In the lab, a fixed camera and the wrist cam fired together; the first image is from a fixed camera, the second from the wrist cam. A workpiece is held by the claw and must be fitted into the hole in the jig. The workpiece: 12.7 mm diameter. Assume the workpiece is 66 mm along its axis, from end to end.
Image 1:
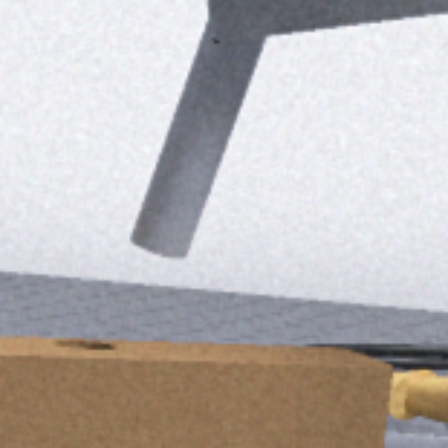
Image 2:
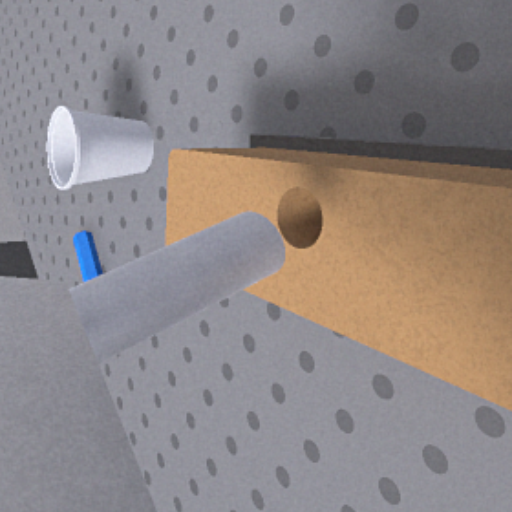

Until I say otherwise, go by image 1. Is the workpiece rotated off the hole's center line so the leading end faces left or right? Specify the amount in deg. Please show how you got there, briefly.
Leading end at (158, 247)
30 mm back along its center line: (207, 111)
If it were straight, that would be at (172, 102)
The difference has a component of 35.1 px right
At about 4.9 px/mm, that's 35.1 / 4.9 = 7.2 mm
Its tail end leans asin(7.2 / 30) = 14° that way, so its leading end points left
Answer: left, 14 degrees
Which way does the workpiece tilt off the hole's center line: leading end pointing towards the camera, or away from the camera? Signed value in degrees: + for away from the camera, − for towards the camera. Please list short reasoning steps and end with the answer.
If it were straight, the workpiece would be seen about 86° from end-on
It's seen about 75° from end-on
Its tail end leans 86 - 75 = 11° towards the camera, so its leading end points away from the camera
Answer: 11
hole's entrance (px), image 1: (85, 345)
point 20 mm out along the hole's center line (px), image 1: (93, 251)
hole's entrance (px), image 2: (298, 217)
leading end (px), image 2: (257, 242)
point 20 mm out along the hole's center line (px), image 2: (221, 222)
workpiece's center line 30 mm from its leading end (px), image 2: (133, 301)
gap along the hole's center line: 21.5 mm
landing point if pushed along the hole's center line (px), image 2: (347, 236)
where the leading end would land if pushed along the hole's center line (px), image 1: (148, 348)
